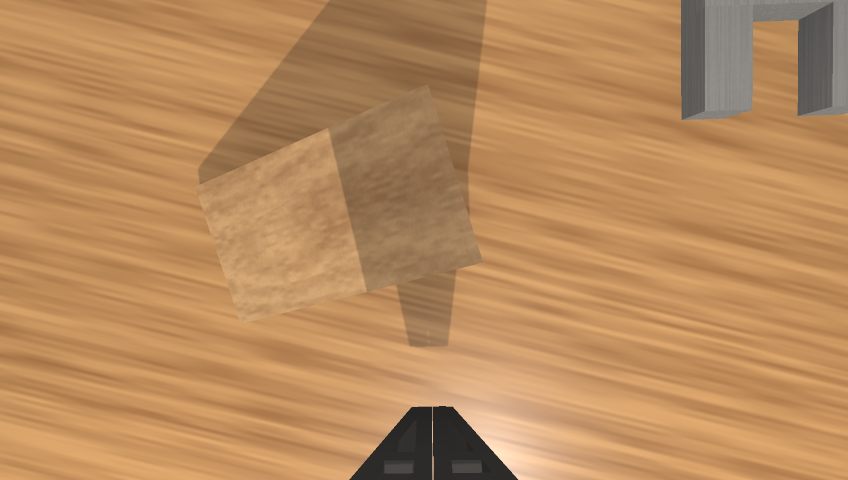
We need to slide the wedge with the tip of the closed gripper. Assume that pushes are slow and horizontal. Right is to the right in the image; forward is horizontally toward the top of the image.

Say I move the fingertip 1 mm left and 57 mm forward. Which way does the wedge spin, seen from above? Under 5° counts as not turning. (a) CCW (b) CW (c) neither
a

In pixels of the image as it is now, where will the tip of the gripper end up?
(429, 195)

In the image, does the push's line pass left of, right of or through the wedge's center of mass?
Right of it
